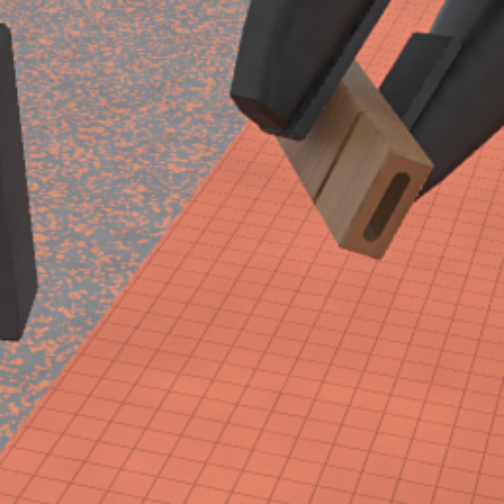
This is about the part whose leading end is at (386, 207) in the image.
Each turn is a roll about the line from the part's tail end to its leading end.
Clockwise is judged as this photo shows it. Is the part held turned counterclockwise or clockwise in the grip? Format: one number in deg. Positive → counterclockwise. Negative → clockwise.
19

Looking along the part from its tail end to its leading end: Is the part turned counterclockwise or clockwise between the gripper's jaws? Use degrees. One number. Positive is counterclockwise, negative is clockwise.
-19

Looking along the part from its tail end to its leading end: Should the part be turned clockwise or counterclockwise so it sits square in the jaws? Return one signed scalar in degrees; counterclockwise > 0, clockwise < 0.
19

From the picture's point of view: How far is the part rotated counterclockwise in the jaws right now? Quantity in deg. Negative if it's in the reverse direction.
19
